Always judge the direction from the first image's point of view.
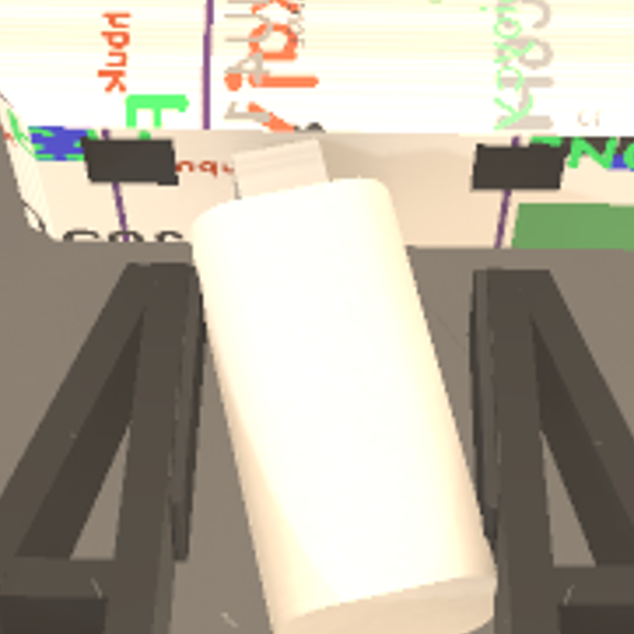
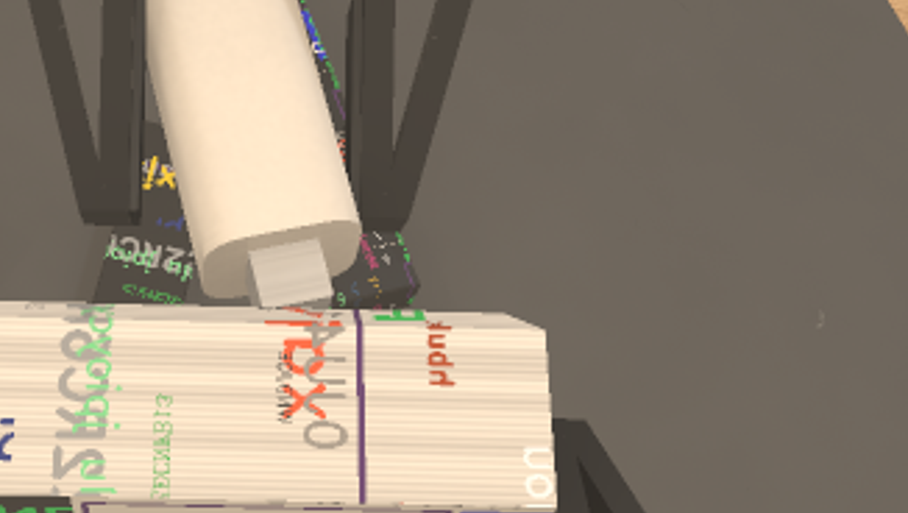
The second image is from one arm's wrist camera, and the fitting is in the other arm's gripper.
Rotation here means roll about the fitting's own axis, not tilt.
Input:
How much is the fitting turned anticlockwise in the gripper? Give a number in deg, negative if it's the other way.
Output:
0
